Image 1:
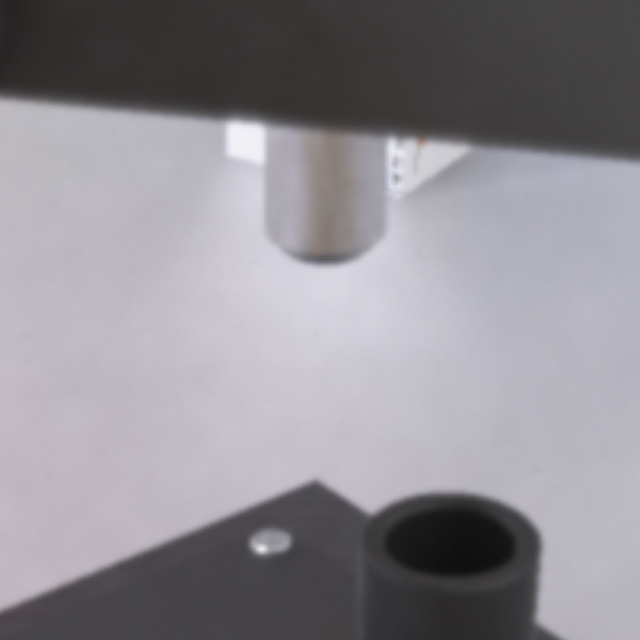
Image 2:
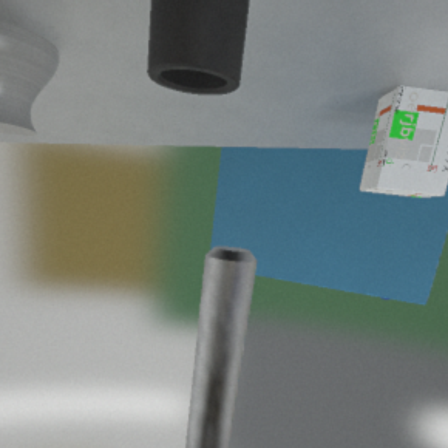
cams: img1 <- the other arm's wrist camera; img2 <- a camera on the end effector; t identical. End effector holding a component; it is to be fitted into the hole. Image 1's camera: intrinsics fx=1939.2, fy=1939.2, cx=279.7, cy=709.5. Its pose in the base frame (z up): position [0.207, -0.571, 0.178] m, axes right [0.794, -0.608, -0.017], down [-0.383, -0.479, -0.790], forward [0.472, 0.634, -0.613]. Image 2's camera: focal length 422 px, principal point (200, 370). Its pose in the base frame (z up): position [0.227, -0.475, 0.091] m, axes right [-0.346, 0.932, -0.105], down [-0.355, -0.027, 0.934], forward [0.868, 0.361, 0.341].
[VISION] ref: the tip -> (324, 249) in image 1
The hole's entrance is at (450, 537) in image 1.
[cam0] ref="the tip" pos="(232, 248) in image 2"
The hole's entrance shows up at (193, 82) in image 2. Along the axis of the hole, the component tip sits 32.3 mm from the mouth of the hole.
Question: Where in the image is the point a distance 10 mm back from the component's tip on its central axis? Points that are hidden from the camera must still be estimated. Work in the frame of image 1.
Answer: (326, 148)

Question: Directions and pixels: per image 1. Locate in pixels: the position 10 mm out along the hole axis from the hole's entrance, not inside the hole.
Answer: (454, 456)

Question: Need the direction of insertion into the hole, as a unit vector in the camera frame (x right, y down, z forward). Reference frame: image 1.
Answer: [0.02, 0.79, 0.61]

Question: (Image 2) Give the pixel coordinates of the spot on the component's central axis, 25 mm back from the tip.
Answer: (219, 353)

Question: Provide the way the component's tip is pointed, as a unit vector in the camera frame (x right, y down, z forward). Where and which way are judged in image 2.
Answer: [0.10, -0.92, -0.38]

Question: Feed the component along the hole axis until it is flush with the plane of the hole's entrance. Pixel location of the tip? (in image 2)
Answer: (253, 80)

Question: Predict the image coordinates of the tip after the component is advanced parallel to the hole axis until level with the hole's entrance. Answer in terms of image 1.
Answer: (325, 531)

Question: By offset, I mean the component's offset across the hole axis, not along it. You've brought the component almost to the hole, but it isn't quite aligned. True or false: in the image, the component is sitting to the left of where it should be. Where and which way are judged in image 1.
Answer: True

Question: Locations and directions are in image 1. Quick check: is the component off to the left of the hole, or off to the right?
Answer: It's off to the left.

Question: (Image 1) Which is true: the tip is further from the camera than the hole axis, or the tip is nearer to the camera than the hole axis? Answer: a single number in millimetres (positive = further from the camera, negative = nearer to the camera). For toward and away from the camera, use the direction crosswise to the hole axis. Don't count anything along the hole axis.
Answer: +0.9

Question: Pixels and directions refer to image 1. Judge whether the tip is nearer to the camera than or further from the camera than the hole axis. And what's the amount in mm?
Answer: Further, 0.9 mm

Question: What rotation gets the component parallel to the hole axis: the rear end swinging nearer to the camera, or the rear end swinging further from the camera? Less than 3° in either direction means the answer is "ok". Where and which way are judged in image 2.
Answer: ok

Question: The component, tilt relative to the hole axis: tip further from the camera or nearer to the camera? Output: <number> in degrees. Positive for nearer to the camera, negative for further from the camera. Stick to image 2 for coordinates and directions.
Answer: +2

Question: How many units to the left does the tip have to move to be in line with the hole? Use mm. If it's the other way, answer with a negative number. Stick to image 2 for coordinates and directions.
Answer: +12.2

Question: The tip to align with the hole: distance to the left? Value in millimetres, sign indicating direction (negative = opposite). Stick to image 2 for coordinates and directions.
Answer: +12.2

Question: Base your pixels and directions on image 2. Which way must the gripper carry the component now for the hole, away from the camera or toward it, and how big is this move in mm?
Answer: Away from the camera, 5.5 mm.

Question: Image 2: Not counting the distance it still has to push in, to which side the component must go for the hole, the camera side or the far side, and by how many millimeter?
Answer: To the far side, 5.5 mm.
